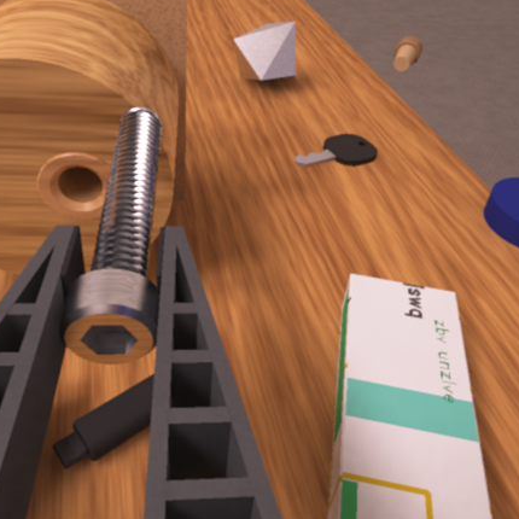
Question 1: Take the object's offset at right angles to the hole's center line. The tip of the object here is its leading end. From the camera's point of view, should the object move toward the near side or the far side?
Toward the far side.

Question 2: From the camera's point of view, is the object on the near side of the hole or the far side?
The near side.

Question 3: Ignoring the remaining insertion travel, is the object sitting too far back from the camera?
No.

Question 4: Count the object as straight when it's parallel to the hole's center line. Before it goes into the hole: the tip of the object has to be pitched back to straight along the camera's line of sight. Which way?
Away from the lens

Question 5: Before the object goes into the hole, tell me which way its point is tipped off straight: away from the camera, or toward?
Toward

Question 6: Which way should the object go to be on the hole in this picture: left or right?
left
